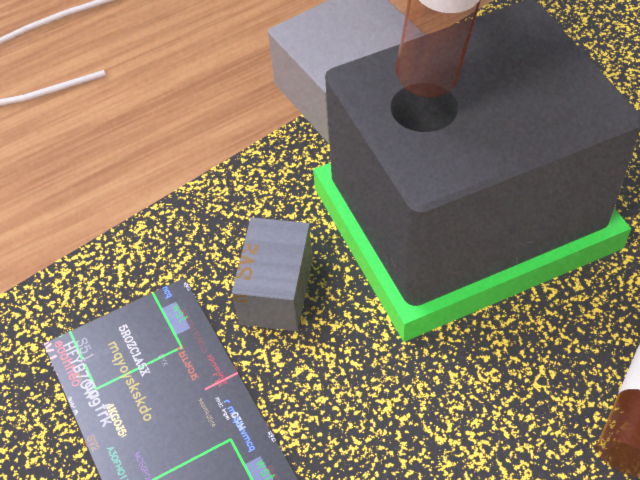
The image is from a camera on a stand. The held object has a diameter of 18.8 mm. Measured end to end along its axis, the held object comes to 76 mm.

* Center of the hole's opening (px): (424, 107)
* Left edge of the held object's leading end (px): (398, 70)
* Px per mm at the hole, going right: 3.3
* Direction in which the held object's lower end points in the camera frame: [-0.04, 0.44, 0.89]
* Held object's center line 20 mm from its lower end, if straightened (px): (430, 20)
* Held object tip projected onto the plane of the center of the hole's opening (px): (424, 107)
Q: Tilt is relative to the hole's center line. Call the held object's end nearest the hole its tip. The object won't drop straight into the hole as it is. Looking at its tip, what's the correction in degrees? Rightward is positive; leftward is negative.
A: +6°
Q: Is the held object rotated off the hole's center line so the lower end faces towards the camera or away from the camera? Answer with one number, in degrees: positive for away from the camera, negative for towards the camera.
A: 9
